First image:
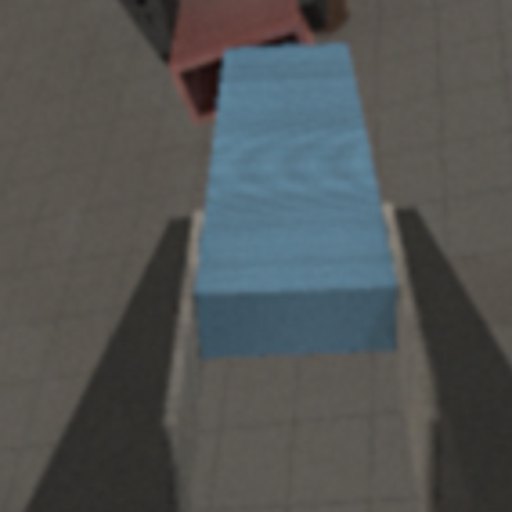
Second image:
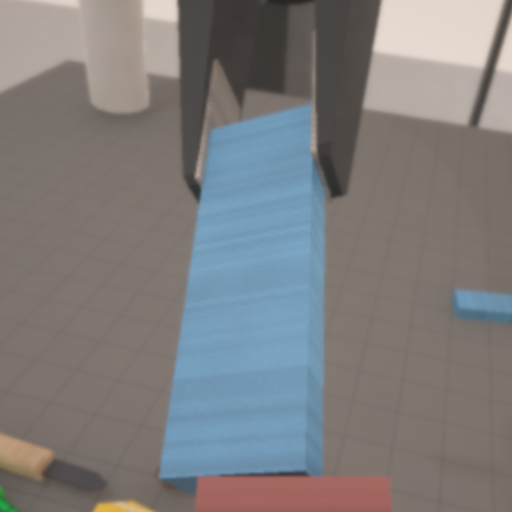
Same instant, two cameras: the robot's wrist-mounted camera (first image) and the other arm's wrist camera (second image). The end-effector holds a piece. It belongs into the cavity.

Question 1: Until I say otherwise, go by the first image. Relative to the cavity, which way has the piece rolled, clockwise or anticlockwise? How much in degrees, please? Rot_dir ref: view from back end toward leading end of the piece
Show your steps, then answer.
Across its leading end, its midline runs from [226, 71] to [347, 66]
Matched to the cavity, that would run from [230, 87] to [344, 49]
So it's rolled about 18° clockwise
Answer: 18° clockwise
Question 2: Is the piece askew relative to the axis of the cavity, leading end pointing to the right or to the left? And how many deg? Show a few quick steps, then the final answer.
Leading end at [287, 68]
50 mm back along its center line: [292, 193]
If it were straight, that would be at [303, 192]
The difference has a component of 10.9 px to the left
At about 6.52 px/mm, that's 10.9 / 6.52 = 1.7 mm
Its back end leans asin(1.7 / 50) = 2° that way, so its leading end points to the right
Answer: 2° right
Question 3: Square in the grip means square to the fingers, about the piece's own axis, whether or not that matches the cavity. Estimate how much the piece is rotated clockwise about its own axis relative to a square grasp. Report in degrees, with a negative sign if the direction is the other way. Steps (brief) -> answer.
Across its leading end, its midline runs from [226, 71] to [347, 66]
Square in the fingers, that would run from [226, 71] to [347, 66]
So it's rolled about 0°
Answer: 0
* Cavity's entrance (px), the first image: [246, 75]
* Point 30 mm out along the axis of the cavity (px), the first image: [247, 141]
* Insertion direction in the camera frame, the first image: [-0.05, -0.41, 0.91]
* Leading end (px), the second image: [241, 483]
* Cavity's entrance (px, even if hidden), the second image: [293, 488]
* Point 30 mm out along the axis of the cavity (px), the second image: [293, 327]
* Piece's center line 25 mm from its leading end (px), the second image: [251, 348]
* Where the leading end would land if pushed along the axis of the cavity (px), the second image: [240, 490]
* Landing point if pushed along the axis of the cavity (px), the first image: [286, 66]
